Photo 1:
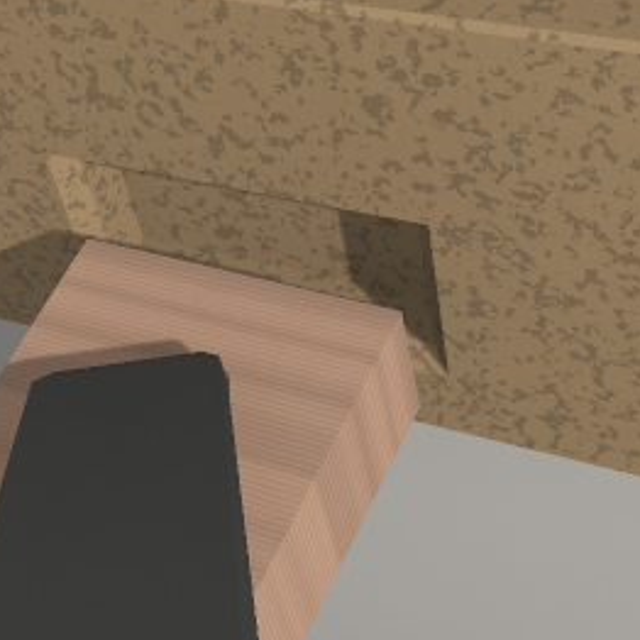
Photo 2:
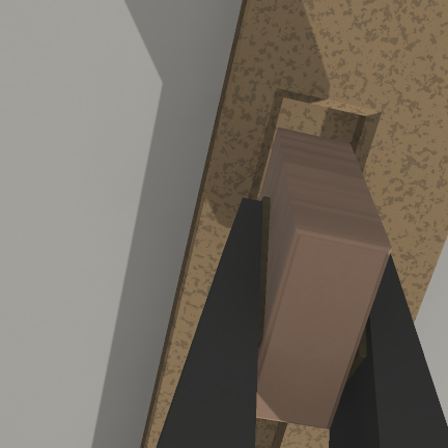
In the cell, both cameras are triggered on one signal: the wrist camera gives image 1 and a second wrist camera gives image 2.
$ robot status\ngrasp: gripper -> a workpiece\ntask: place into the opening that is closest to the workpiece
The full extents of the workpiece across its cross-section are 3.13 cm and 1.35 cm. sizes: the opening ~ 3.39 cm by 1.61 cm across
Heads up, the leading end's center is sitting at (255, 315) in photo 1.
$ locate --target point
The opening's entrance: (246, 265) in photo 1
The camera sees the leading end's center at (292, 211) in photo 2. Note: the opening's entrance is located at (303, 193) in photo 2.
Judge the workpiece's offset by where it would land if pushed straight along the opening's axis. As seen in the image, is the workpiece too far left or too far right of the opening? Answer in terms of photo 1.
Too far right
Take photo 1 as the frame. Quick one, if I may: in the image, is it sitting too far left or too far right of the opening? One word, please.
right
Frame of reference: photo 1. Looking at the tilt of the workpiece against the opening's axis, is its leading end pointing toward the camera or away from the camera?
Toward
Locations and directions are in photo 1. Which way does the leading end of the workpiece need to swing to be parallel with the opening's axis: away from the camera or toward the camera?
Away
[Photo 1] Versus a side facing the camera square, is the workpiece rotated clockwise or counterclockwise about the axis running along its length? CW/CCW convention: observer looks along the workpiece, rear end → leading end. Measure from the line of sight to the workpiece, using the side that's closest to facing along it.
Counterclockwise
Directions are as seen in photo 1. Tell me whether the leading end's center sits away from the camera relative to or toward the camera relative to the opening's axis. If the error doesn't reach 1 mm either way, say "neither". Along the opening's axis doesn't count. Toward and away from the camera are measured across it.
neither
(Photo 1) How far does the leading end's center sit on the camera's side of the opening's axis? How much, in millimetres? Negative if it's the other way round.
-0.5
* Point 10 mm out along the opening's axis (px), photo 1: (199, 345)
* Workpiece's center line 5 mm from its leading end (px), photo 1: (232, 356)
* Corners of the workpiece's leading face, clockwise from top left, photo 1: (101, 239), (397, 308), (413, 392), (134, 320)
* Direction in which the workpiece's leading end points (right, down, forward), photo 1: [0.45, -0.79, 0.41]
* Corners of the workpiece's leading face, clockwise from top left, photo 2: (281, 130), (344, 145), (302, 284), (243, 273)
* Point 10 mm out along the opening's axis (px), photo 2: (309, 215)
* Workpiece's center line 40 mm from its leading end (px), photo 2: (311, 322)
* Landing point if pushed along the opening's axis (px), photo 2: (290, 202)
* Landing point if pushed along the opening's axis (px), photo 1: (273, 284)
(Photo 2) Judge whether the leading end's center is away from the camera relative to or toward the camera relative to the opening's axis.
Away
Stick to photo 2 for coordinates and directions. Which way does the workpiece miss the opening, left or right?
left
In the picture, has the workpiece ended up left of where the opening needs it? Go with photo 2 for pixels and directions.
Yes
